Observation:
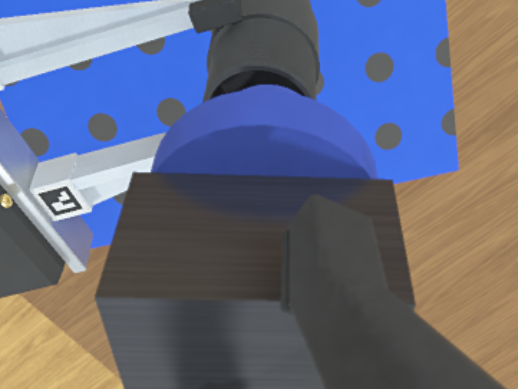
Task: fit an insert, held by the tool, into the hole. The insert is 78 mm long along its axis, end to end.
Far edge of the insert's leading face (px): (265, 169)

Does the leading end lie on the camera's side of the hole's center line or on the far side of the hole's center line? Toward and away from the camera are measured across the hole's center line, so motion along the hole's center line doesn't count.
Camera's side

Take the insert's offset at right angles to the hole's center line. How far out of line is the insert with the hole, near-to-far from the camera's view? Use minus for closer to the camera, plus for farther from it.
-0.9 mm
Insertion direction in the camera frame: [0.00, -0.73, 0.68]

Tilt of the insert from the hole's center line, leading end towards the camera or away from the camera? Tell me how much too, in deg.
Away, 1.0 deg

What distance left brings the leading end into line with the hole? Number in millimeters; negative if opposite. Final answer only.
3.0

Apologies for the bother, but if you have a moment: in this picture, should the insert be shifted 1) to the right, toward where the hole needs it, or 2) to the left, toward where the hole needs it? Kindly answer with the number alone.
2
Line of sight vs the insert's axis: 33.8 deg
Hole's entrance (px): (259, 117)
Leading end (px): (268, 129)

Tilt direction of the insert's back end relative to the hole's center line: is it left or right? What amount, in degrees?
Right, 0.3 deg
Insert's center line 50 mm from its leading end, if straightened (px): (261, 254)
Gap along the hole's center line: 7.0 mm
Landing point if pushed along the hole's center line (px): (269, 116)
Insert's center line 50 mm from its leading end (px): (262, 251)
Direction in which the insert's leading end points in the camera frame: [-0.01, -0.72, 0.69]
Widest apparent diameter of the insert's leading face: 99 px
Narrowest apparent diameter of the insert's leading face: 84 px
